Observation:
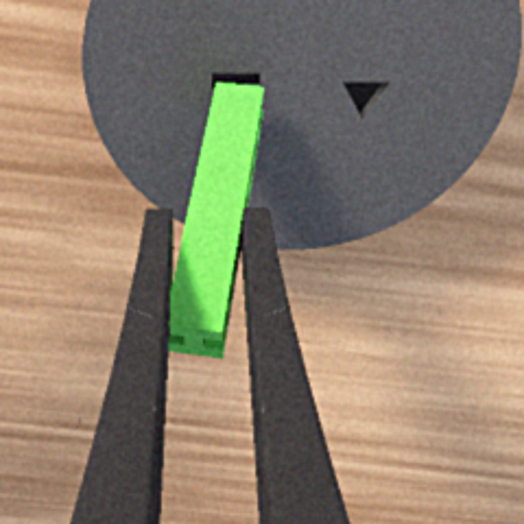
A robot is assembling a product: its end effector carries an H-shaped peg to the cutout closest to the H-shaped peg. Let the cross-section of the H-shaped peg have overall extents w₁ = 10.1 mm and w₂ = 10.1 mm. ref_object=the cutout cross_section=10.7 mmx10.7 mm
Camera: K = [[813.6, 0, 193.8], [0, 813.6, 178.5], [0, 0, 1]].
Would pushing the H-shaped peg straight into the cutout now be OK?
Not yet. Swing the H-shaped peg's back end 12° to the right and 21° toward the viewer, pivoting on its tip. Shift the H-shaped peg 1 mm to the left. Then push it straight in.

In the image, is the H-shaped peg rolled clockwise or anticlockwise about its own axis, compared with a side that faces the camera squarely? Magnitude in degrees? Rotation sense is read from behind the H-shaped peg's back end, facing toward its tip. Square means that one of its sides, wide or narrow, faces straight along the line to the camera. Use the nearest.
anticlockwise, 8°

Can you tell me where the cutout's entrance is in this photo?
[236, 94]

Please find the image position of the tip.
[240, 101]

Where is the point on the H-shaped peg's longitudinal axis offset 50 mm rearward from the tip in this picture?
[202, 298]

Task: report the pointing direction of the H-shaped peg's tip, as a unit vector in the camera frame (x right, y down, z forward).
[0.17, -0.77, 0.61]

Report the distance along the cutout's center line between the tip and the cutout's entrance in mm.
5 mm

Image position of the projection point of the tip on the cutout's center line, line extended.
[236, 103]

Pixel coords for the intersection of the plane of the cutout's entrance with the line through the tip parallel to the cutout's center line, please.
[239, 92]
